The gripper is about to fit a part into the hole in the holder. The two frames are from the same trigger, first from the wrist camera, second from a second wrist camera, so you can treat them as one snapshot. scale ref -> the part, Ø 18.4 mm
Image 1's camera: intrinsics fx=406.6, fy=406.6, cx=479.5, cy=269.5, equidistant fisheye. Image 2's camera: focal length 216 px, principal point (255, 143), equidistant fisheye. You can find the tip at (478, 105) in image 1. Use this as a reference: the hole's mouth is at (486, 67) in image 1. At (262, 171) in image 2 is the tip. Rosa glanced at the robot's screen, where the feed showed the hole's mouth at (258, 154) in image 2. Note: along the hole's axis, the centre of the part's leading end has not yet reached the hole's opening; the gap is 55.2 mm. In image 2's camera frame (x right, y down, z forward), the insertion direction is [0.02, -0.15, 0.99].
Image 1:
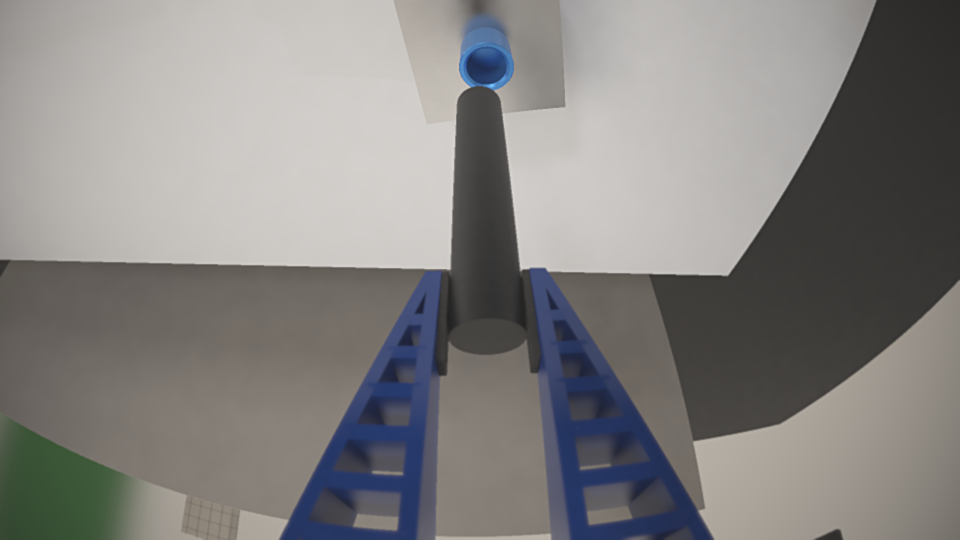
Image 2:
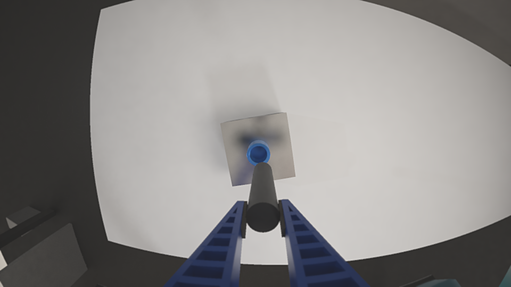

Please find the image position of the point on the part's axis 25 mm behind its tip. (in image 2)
(262, 177)

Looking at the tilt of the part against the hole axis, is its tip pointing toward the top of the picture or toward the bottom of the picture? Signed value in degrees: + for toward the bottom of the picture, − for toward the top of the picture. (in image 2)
2

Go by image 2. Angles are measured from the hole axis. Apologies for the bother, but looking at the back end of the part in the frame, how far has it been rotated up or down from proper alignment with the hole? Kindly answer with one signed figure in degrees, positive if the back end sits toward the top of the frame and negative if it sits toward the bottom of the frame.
+2°

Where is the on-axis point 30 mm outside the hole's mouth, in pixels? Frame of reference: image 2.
(258, 160)

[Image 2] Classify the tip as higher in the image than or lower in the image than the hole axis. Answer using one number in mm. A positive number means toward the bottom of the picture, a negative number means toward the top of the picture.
5

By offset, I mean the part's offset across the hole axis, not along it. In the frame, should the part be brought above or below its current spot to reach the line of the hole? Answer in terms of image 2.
Above

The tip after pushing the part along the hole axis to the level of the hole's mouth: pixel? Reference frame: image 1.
(478, 58)

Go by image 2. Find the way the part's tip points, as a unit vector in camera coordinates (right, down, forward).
[0.03, -0.11, 0.99]

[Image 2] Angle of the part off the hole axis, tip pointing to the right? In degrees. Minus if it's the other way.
1

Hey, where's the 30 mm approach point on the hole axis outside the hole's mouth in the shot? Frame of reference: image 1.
(488, 91)

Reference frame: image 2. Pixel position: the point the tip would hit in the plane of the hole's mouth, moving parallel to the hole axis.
(262, 159)

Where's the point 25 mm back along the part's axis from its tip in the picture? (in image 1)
(480, 138)

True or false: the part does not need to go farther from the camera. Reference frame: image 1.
False

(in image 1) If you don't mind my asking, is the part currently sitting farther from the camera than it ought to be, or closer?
closer
